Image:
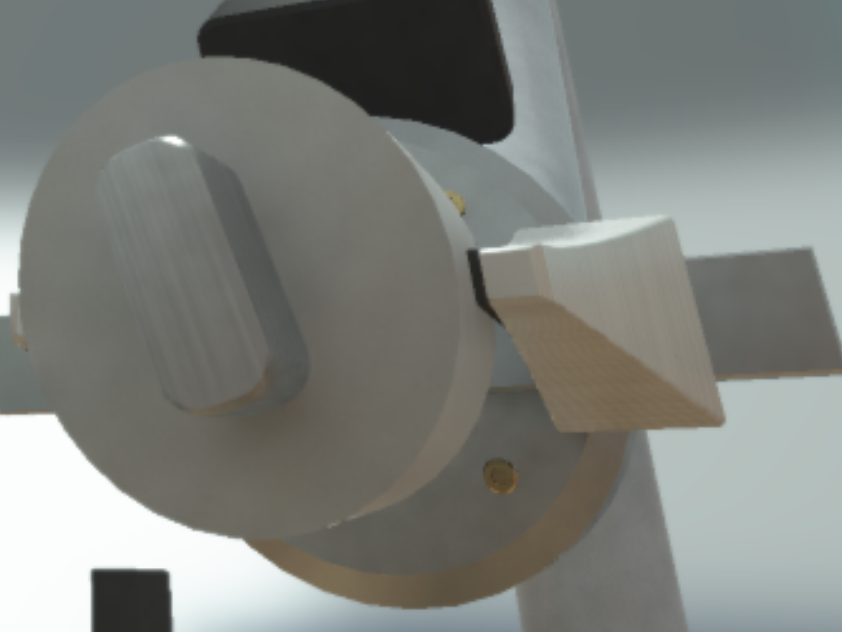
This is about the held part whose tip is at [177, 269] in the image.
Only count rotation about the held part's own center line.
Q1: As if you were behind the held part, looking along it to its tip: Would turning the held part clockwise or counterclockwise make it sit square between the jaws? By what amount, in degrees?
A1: counterclockwise, 15 degrees
